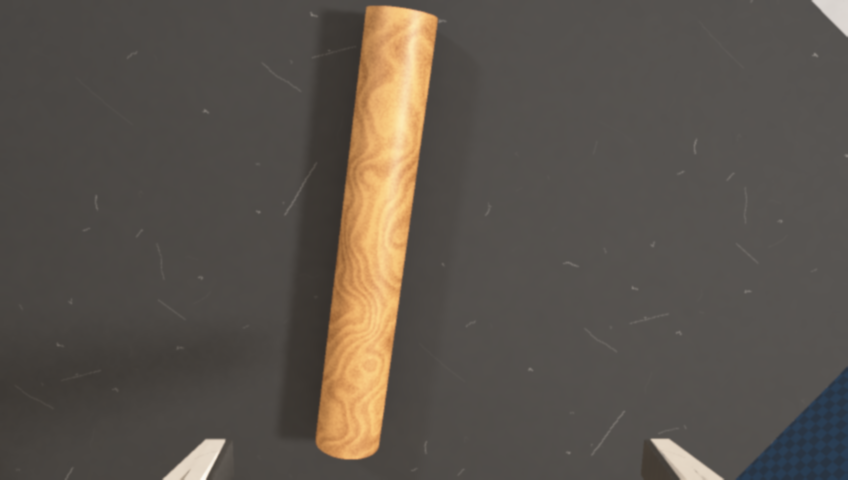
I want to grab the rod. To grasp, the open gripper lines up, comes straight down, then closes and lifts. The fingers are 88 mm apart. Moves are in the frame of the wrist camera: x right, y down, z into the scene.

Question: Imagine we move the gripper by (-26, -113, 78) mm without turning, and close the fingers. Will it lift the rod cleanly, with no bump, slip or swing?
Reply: Yes.

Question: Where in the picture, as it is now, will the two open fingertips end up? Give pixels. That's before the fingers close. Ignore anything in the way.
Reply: (225, 40) and (488, 46)
